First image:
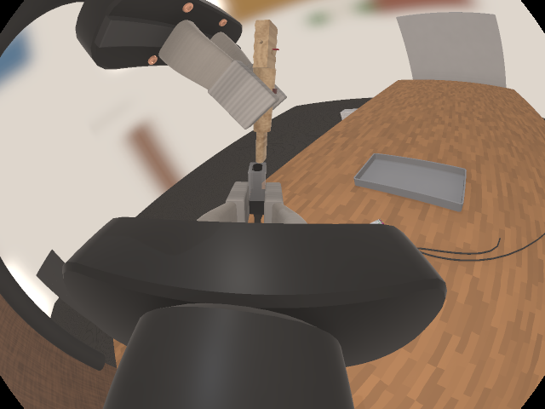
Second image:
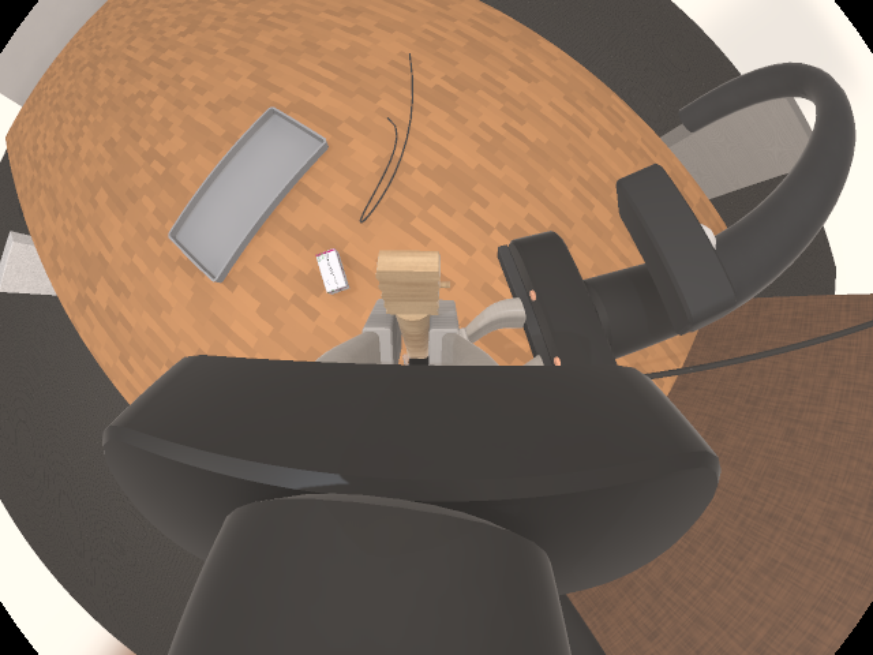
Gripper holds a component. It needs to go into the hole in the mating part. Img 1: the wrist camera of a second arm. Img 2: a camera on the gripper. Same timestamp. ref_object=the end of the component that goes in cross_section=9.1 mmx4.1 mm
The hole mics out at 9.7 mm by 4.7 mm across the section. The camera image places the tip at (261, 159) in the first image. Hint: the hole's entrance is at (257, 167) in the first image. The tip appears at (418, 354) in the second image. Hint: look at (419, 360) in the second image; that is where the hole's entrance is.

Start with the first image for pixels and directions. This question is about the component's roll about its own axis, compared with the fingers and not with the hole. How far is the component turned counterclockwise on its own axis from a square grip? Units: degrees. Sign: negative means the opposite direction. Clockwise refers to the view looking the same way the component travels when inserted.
0
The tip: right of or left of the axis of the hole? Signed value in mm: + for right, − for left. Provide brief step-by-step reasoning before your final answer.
Tip at (261, 159), hole at (257, 167)
Gap along the axis ≈ 4.2 mm
Pushed straight in, it lands at (261, 167)
Its miss has a component of 3.6 px right
Scale that way ≈ 1.87 px/mm
Offset = 3.6 / 1.87 = 1.9 mm
So: 1.9
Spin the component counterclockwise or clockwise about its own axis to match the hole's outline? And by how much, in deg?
counterclockwise, 14 deg
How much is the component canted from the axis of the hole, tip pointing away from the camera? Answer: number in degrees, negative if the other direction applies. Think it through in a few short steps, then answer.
If it were straight, the component would be seen about 68° from end-on
It's seen about 68° from end-on
Its back end leans 68 - 68 = 0°
So: 0
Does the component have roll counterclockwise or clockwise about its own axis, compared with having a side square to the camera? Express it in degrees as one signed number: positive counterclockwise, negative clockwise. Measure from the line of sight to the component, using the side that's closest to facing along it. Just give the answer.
-16
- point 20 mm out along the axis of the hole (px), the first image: (257, 130)
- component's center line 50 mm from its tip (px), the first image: (265, 62)
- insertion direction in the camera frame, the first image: [-0.03, 0.82, 0.57]
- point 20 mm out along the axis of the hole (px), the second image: (418, 346)
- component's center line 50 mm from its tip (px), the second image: (412, 299)
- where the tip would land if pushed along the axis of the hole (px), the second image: (418, 357)
